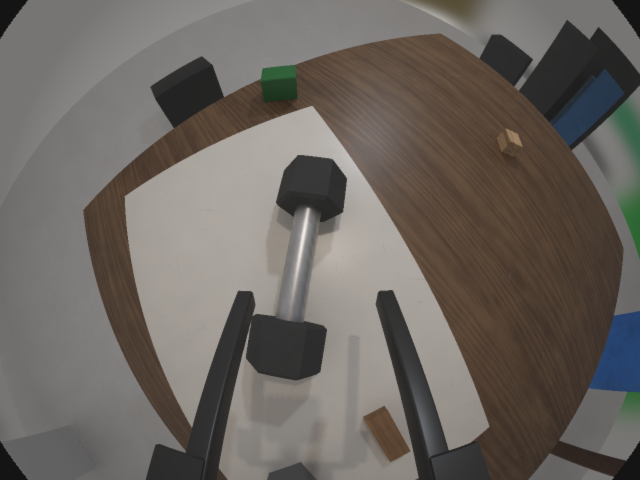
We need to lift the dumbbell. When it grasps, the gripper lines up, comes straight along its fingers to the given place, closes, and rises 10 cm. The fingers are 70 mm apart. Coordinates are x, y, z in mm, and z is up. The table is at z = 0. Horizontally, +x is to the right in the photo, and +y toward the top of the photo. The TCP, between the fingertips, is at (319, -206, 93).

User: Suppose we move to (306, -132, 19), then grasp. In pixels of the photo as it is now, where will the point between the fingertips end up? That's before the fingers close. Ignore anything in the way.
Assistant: (301, 223)

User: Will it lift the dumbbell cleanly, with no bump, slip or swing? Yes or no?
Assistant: No
